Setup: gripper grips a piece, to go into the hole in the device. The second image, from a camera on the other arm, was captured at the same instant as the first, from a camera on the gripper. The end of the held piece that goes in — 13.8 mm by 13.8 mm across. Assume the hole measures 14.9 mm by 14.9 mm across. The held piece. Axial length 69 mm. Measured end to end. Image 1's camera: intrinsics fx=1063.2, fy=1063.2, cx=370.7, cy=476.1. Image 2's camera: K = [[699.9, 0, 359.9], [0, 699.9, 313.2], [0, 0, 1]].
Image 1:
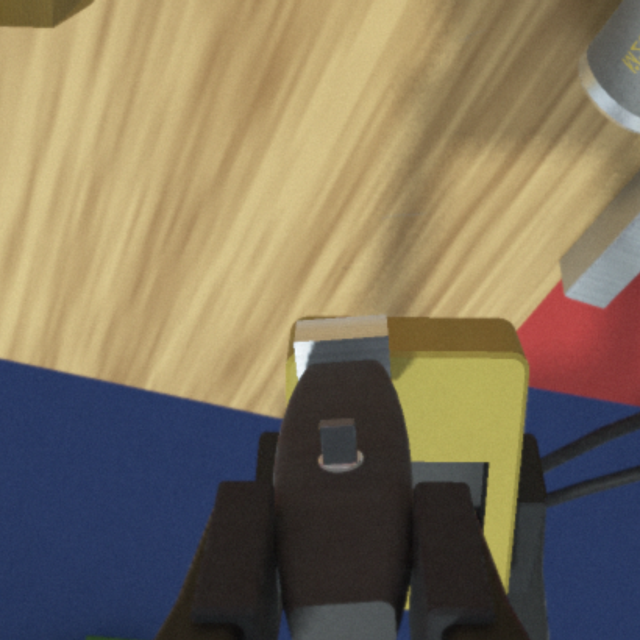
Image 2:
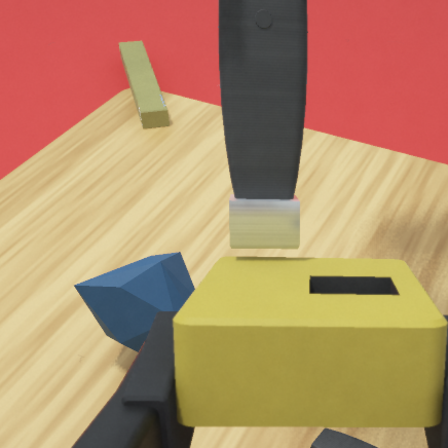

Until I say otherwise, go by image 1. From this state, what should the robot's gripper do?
Twist the piece 5.0° clockwise, as seen from its tail end. Move the piece 14.0 mm right and 28.9 mm away from the camera. Then guide it straight in.
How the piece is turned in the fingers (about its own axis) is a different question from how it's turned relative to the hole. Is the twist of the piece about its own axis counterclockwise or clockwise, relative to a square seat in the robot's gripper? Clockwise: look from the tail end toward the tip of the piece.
Counterclockwise
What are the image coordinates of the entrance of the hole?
(443, 499)
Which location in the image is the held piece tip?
(345, 357)
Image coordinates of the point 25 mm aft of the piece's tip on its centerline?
(344, 429)
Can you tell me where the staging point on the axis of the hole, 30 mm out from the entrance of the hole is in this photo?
(459, 603)
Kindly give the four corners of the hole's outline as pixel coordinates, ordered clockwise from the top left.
(401, 461), (489, 462), (483, 536), (398, 536)
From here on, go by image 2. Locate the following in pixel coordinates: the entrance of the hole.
(352, 284)
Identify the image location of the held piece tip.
(264, 243)
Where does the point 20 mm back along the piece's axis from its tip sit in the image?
(263, 144)
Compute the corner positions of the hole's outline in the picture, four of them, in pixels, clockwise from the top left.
(309, 275), (390, 276), (400, 295), (309, 293)
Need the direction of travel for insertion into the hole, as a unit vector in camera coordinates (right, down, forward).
[-0.03, 0.97, 0.25]
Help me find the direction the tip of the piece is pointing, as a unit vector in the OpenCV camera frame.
[-0.03, 0.97, 0.25]
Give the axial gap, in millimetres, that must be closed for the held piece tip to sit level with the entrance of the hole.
2.6 mm
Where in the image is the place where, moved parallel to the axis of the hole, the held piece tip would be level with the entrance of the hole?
(264, 255)
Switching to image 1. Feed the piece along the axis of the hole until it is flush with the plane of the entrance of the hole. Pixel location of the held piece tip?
(345, 351)
